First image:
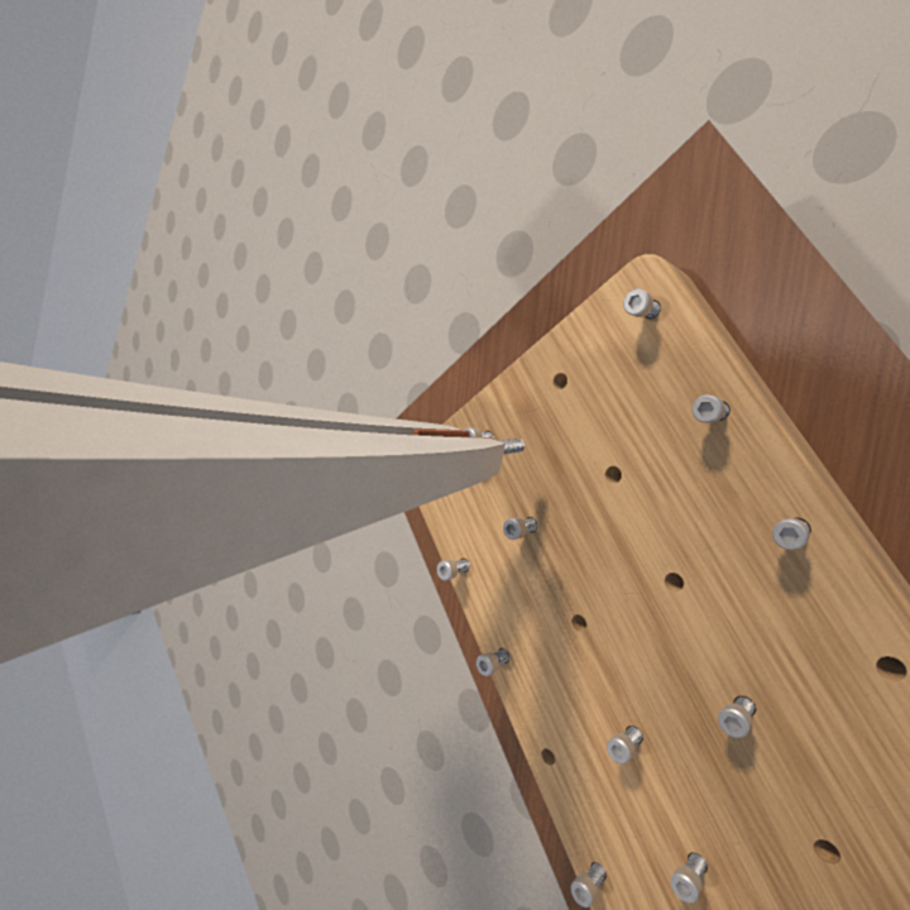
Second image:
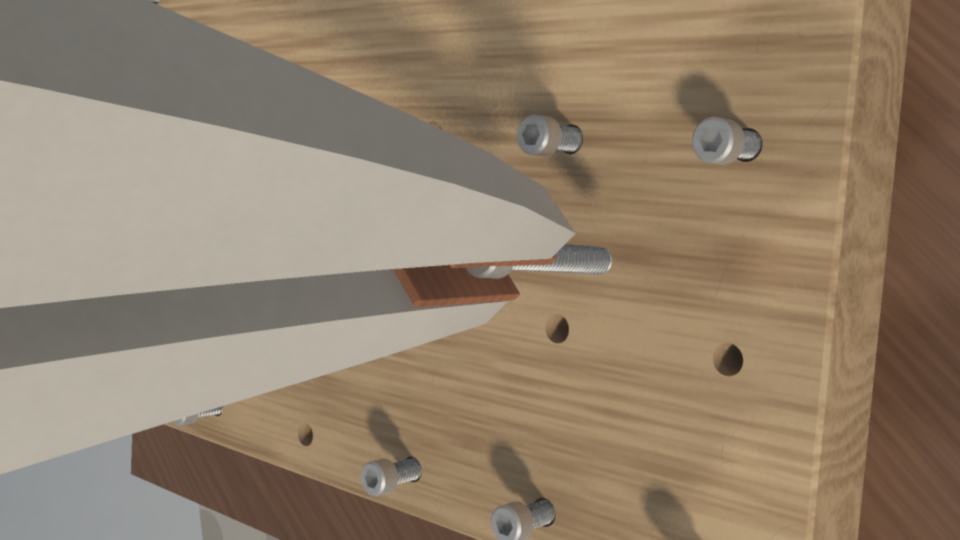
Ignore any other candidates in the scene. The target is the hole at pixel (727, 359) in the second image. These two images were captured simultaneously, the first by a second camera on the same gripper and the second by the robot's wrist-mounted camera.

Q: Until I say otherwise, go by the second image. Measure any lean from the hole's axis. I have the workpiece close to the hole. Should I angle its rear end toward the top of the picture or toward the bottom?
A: Bottom

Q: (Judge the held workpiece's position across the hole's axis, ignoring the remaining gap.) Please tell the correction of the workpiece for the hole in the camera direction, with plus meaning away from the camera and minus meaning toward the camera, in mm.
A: -10.1 mm

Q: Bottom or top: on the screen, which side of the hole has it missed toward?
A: top

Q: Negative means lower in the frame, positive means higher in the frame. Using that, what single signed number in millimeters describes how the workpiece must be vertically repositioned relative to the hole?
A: -15.9 mm
